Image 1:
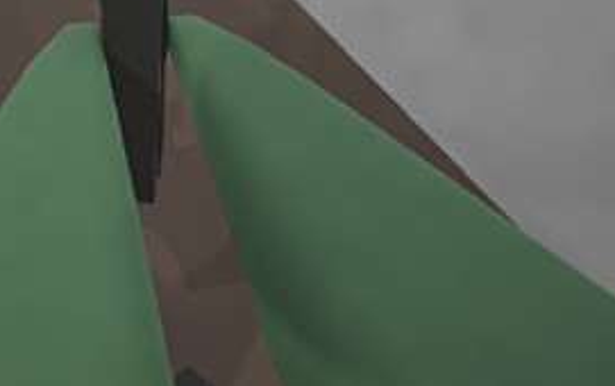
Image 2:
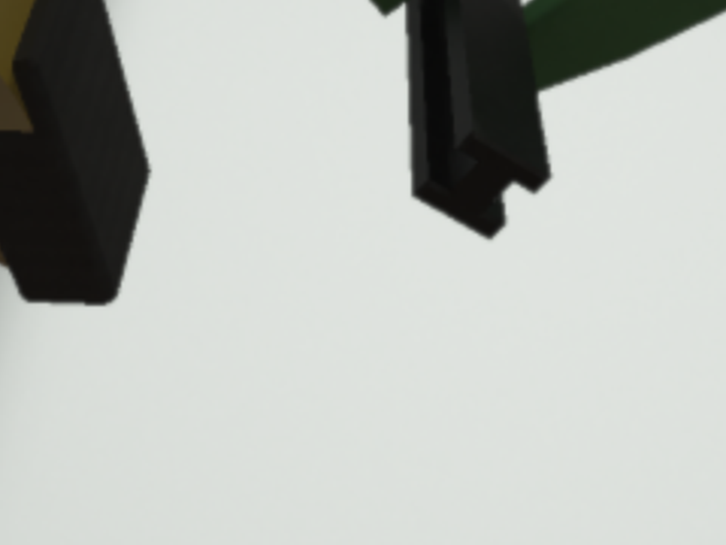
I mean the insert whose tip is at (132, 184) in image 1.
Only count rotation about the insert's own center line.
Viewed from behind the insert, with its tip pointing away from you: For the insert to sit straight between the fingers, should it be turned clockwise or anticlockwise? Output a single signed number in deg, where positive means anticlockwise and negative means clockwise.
+17
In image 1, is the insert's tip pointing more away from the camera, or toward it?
Away
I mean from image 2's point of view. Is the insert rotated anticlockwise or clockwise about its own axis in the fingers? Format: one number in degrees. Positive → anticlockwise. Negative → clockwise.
+17
